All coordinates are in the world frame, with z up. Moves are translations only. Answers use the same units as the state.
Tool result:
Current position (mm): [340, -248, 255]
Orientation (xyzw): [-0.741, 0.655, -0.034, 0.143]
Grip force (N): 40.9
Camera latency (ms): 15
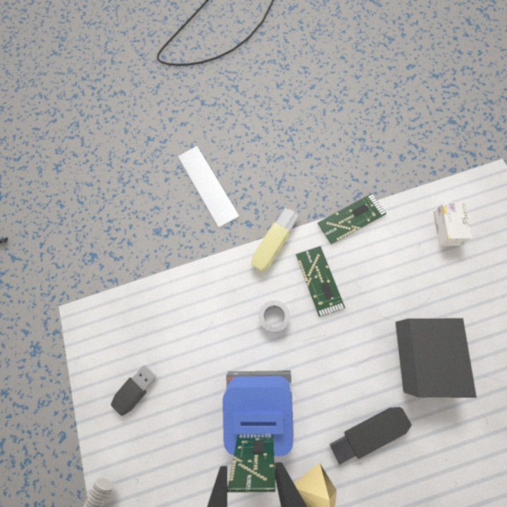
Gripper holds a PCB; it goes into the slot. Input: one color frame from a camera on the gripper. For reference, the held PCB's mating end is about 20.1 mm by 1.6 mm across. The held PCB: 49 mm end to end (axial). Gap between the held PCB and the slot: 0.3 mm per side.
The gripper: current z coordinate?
255
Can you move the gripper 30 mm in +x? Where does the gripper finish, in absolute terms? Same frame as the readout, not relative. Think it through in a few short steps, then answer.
Now at [340, -248, 255]
Move by [30, 0, 0]
x: 340 + 30 = 370
y: -248 + 0 = -248
z: 255 + 0 = 255
So: [370, -248, 255]
